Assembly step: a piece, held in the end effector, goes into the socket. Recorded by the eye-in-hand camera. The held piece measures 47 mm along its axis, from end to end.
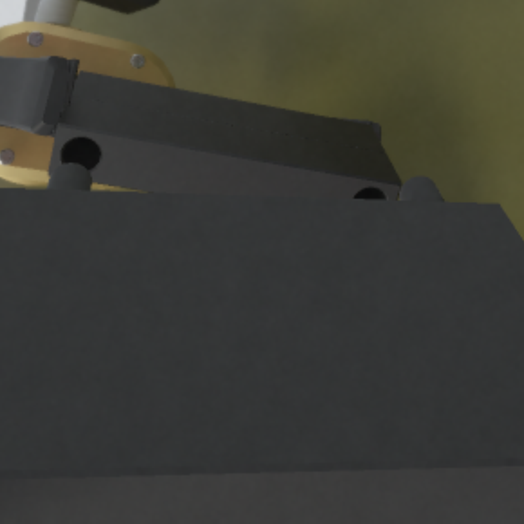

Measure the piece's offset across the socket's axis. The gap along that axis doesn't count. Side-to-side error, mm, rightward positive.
2.8 mm

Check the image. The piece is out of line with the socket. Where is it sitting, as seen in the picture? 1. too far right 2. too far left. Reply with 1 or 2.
1

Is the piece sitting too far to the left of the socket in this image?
No

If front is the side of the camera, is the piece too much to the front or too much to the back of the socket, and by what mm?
Too much to the front, 8.2 mm.

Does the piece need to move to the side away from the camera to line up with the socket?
Yes

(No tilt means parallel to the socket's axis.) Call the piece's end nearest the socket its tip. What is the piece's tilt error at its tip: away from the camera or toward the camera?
The tip is off by 5° toward the camera.

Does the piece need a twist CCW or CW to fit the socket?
It needs an 8° twist CW.

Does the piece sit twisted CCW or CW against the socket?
It sits twisted 8° CCW.

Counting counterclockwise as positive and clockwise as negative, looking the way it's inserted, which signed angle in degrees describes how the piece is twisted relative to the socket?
8°
